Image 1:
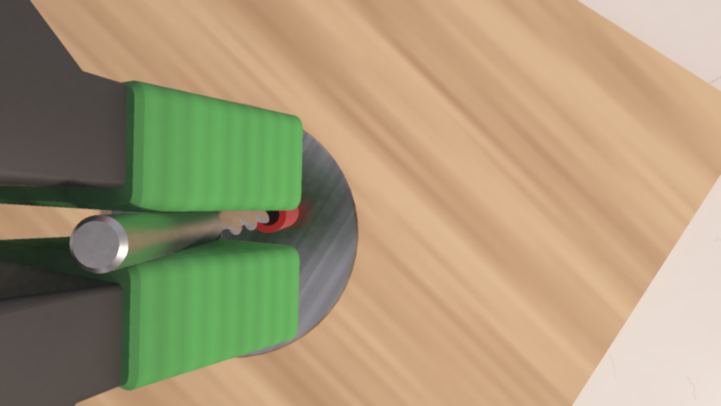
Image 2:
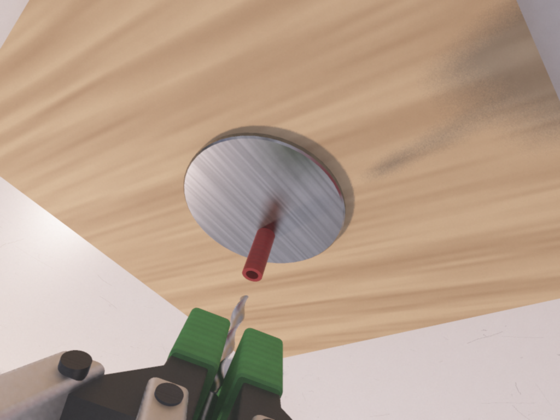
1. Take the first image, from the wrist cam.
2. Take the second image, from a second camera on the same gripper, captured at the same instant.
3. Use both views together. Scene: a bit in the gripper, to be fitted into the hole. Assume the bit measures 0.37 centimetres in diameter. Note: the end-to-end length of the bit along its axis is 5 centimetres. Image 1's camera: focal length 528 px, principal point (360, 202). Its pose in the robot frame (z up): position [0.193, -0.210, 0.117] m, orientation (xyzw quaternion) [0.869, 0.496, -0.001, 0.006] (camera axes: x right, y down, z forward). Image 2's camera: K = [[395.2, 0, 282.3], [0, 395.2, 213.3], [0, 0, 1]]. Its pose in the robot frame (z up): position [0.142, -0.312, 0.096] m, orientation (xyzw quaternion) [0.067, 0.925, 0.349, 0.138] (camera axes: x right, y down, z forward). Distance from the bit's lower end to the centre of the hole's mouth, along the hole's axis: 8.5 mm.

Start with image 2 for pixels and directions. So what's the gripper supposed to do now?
It's lined up and straight, so slide it straight in.
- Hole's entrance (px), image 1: (268, 214)
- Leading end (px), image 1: (258, 216)
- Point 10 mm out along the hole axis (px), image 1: (256, 216)
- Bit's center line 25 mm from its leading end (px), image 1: (212, 224)
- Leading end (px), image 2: (244, 297)
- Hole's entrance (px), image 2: (252, 274)
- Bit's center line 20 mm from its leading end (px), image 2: (221, 363)
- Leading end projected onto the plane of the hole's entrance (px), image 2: (252, 274)
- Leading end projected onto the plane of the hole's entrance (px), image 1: (268, 214)
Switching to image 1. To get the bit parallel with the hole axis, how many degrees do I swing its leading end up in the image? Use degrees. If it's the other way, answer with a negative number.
0.0
